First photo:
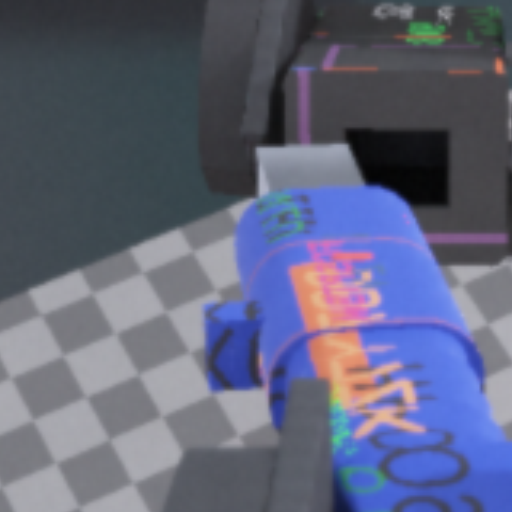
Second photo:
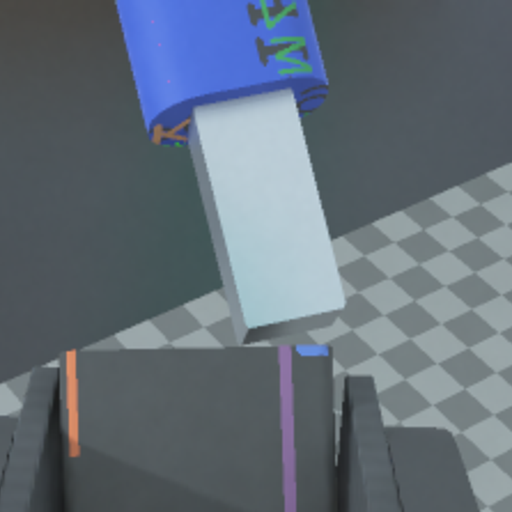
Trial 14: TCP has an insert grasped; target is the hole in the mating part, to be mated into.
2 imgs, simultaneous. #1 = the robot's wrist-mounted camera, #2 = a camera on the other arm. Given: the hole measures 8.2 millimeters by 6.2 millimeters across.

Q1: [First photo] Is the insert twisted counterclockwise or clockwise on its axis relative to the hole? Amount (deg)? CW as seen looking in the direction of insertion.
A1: 0°

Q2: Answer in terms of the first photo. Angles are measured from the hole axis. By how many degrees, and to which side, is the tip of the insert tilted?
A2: 11° to the left

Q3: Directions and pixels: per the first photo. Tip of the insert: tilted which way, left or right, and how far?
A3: 11° to the left

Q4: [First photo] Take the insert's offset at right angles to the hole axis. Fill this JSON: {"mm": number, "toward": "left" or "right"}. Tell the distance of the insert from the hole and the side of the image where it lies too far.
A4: {"mm": 7.5, "toward": "left"}

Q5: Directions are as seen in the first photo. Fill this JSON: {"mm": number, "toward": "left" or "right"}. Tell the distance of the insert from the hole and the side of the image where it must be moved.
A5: {"mm": 7.5, "toward": "right"}

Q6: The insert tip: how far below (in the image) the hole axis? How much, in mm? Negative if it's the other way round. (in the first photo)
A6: 0.0

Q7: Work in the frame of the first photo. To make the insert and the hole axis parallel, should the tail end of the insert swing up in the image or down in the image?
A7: up
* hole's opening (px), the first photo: (397, 169)
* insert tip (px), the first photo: (302, 175)
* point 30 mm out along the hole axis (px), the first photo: (380, 264)
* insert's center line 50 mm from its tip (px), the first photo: (398, 448)
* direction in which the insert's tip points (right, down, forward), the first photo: [-0.20, -0.47, 0.86]
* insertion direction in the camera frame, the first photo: [-0.01, -0.38, 0.92]
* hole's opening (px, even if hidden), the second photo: (187, 363)
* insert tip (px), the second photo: (291, 327)
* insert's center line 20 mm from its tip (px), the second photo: (225, 62)
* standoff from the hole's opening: 2.4 mm
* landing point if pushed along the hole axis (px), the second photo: (292, 361)
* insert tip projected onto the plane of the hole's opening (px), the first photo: (304, 169)
